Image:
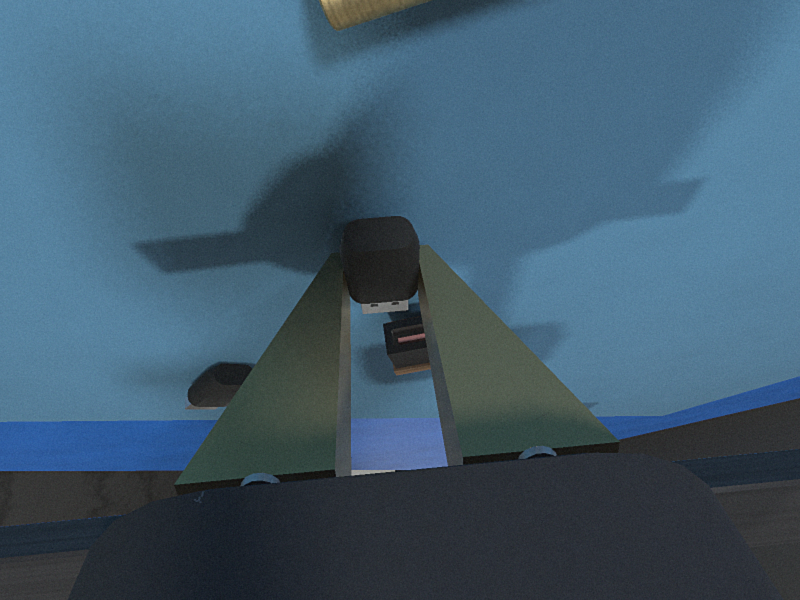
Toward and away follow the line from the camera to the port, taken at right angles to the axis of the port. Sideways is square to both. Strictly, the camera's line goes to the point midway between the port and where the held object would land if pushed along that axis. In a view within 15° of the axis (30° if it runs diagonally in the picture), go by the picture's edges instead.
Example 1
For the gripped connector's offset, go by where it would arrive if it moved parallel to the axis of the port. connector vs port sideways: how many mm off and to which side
3.5 mm, left
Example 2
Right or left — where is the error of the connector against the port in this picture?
Left
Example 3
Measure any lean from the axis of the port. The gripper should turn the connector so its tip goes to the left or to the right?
So the tip goes to the right.
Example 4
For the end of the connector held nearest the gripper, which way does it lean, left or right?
right
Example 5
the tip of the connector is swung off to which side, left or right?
left
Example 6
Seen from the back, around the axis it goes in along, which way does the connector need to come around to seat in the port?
Counterclockwise
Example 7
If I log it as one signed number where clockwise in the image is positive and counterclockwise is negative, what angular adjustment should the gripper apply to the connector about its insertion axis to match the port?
-3°
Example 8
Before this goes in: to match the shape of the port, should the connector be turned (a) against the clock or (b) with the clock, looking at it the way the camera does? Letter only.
a
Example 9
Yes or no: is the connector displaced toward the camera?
No
